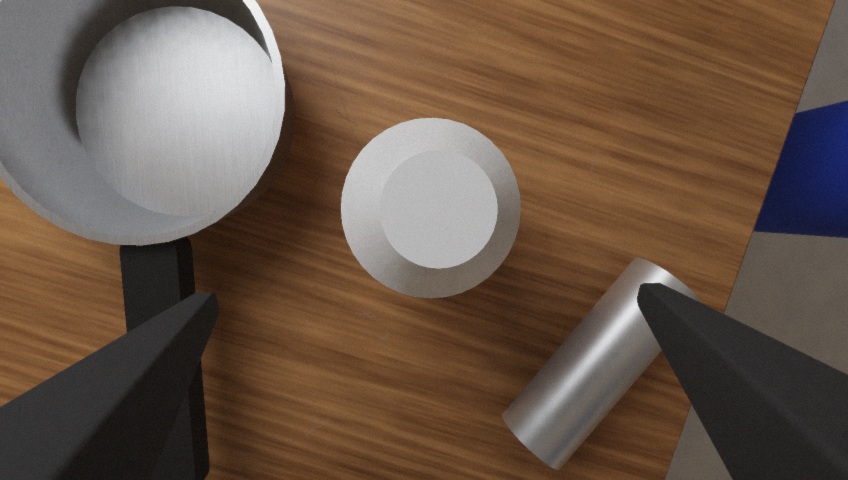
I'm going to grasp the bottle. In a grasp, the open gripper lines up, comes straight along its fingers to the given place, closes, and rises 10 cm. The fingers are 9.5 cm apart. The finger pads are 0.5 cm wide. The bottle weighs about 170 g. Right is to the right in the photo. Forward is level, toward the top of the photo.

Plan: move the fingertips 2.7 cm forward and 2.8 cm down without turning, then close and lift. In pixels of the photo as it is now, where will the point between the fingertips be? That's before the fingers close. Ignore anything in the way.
(425, 180)

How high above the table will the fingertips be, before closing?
10.1 cm

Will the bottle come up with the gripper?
Yes.
